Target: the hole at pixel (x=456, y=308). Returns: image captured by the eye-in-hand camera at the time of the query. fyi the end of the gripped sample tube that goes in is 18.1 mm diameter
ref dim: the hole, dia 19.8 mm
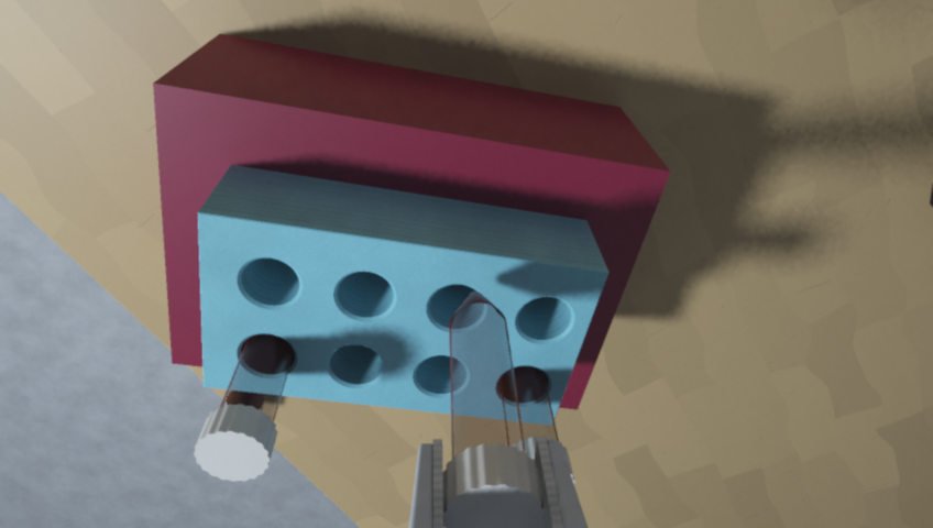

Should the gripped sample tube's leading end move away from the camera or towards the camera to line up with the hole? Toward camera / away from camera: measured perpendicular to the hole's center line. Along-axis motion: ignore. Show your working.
Tip at [475, 296], hole at [456, 308]
Gap along the axis ≈ 10.0 mm
Pushed straight in, it lands at [474, 280]
Its miss has a component of 27.3 px towards the camera
Scale that way ≈ 2.33 px/mm
Offset = 27.3 / 2.33 = 11.7 mm
=> Away
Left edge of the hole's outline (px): [429, 310]
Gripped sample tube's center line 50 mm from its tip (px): [484, 404]
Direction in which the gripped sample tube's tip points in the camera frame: [-0.03, -0.53, 0.85]
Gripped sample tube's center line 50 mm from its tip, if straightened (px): [485, 404]
